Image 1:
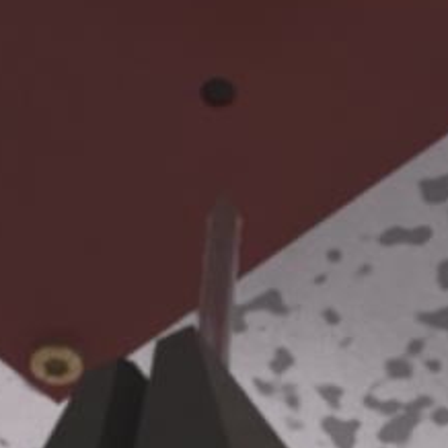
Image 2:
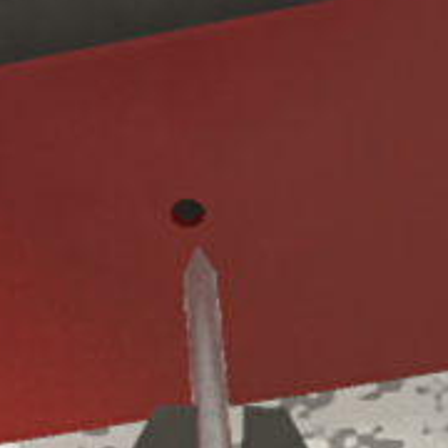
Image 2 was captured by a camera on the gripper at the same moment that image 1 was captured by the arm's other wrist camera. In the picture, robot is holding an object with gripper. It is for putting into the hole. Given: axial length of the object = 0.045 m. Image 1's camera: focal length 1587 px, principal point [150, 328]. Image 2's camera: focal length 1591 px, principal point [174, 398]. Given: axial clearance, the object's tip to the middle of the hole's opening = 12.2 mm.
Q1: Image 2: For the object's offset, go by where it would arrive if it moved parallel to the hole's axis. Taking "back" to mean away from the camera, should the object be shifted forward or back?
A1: back
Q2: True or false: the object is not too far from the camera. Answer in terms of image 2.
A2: True
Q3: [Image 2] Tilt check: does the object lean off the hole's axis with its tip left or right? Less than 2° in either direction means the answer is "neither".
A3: left
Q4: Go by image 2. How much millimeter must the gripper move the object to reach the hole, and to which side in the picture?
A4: 1 mm to the left
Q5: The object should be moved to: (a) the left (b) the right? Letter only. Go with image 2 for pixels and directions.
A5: a
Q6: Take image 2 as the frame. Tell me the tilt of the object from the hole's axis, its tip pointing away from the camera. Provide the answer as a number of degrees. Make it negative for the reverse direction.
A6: 0
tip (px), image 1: [226, 191]
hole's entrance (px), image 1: [218, 93]
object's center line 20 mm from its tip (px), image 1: [215, 325]
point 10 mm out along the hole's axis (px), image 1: [216, 147]
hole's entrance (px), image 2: [187, 213]
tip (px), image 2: [197, 249]
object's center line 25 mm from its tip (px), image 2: [211, 414]
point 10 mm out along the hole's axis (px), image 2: [187, 268]
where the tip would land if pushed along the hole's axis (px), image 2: [197, 182]
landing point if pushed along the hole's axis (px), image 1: [227, 124]
